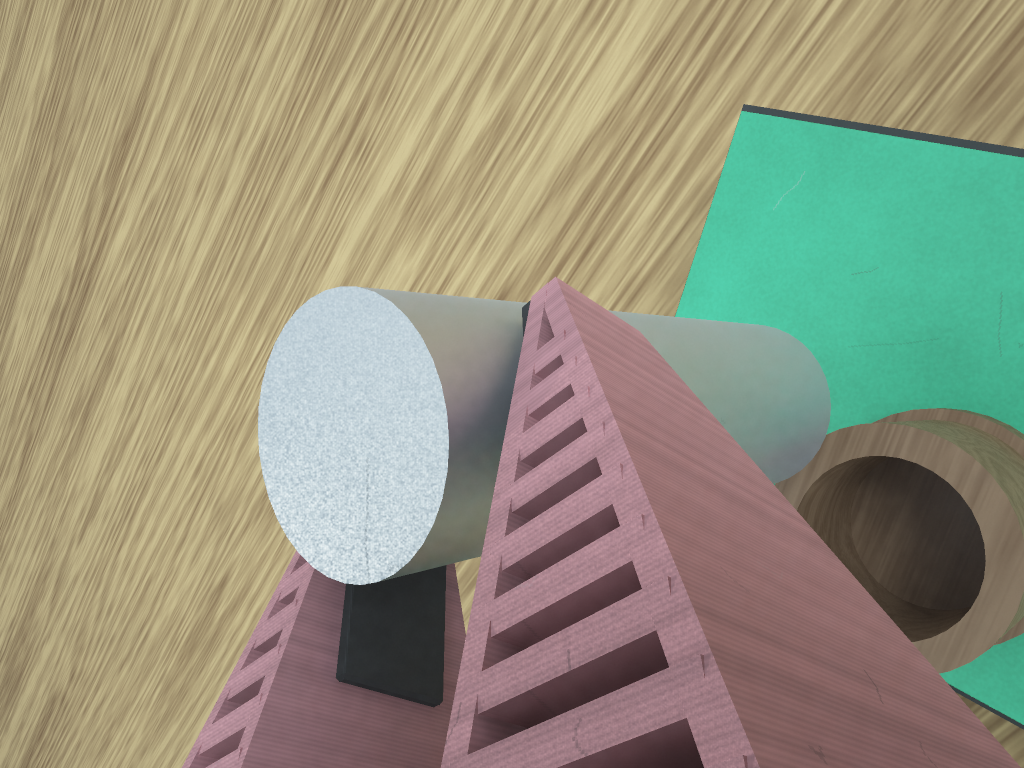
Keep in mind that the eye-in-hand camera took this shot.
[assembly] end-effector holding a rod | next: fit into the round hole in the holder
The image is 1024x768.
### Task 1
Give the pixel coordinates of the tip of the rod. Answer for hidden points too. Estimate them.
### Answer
[749, 405]

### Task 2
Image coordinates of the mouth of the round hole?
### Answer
[882, 548]

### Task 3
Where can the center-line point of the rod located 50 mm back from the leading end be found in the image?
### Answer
[556, 419]

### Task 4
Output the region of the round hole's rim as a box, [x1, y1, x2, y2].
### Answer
[792, 455, 985, 642]

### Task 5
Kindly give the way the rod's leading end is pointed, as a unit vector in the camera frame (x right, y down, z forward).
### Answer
[0.65, -0.02, 0.76]

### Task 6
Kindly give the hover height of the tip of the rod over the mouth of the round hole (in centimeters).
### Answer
1.1 cm

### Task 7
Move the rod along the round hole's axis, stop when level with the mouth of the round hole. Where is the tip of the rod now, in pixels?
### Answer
[778, 404]

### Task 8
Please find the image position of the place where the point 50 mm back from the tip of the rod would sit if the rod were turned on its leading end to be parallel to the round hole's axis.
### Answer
[551, 407]

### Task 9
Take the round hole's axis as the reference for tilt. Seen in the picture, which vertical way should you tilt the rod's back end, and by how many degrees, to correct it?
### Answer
Up, 2°

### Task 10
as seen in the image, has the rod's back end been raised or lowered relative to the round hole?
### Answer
it's been lowered.

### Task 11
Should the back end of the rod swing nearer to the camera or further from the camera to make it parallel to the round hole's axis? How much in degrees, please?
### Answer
0°

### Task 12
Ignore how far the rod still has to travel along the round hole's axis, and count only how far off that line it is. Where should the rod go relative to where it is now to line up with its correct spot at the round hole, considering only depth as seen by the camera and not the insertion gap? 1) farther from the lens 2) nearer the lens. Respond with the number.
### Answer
2

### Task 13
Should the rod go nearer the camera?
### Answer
Yes
